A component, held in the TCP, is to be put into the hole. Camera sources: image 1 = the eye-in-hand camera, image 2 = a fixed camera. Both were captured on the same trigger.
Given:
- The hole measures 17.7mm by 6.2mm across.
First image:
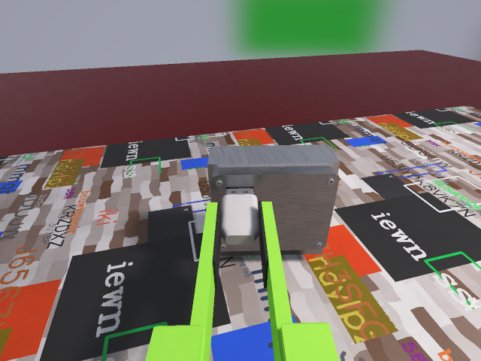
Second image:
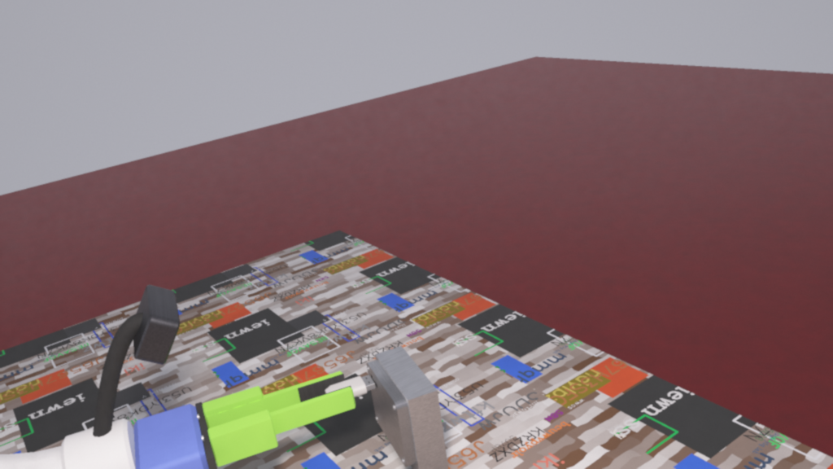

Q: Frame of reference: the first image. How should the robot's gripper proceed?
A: It's lined up and straight, so slide it straight in.
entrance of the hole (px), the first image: (239, 190)
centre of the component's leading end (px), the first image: (239, 191)
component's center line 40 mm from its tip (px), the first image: (239, 236)
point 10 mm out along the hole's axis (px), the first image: (240, 200)
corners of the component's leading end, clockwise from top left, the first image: (226, 188), (253, 188), (253, 195), (226, 195)
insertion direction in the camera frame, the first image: [-0.02, -0.54, 0.84]
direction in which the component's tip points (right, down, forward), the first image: [-0.01, -0.54, 0.84]
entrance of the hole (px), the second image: (374, 381)
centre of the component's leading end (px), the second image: (372, 381)
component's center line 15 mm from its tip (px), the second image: (356, 386)
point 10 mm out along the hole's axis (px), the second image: (363, 384)
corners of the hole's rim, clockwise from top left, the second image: (370, 373), (376, 382), (377, 388), (371, 379)
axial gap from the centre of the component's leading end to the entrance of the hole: 1.5 mm
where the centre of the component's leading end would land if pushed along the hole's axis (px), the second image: (374, 380)
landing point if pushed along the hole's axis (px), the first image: (239, 190)
